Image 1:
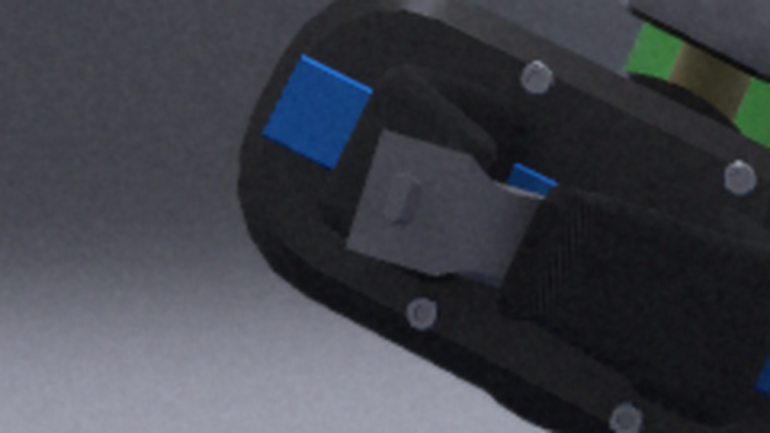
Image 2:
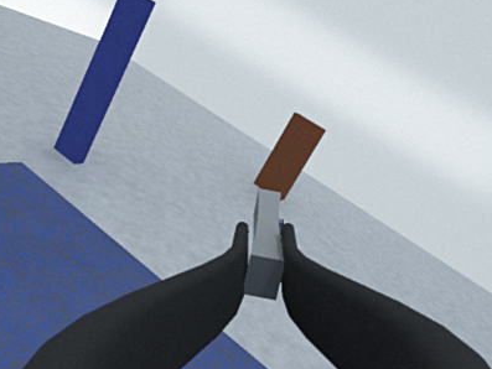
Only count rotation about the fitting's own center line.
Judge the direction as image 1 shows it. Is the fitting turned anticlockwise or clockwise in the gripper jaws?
anticlockwise
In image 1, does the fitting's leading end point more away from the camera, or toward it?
toward
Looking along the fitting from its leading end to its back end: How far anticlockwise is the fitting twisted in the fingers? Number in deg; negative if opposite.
9.9
